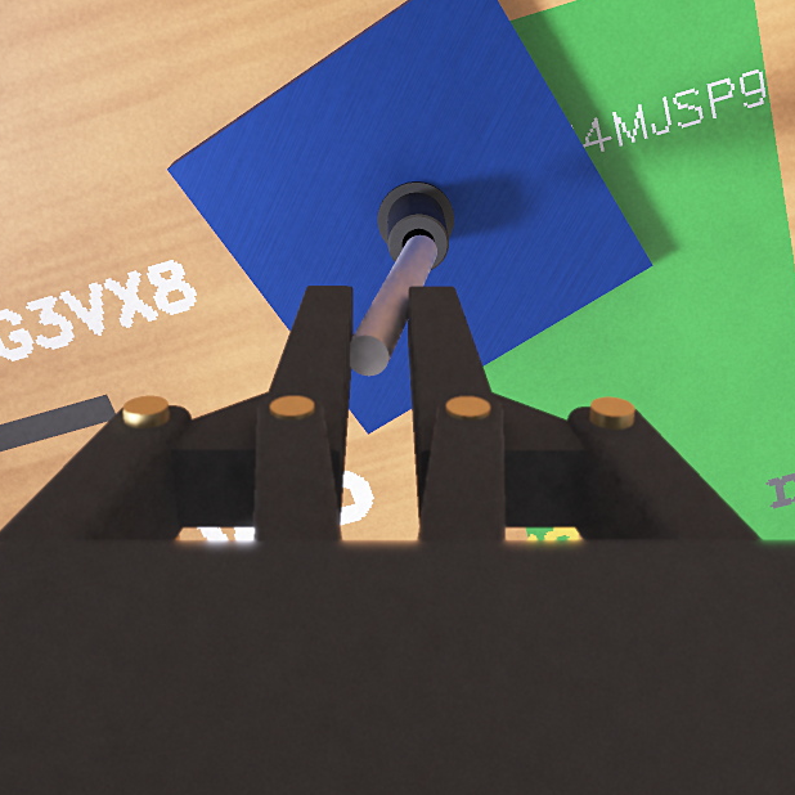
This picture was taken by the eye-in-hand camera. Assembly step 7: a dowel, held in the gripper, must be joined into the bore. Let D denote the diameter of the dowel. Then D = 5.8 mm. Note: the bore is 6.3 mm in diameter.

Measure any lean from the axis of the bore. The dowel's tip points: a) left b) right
b
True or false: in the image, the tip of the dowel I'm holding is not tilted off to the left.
True
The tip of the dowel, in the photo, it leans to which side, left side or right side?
right
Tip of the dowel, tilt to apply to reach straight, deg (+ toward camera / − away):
2°
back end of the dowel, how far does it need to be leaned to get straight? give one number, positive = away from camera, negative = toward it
+2°
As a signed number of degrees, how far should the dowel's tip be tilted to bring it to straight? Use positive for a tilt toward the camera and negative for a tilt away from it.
+2°
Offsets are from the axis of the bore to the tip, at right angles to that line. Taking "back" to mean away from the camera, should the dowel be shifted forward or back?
back
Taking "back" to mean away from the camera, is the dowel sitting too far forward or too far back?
too far forward
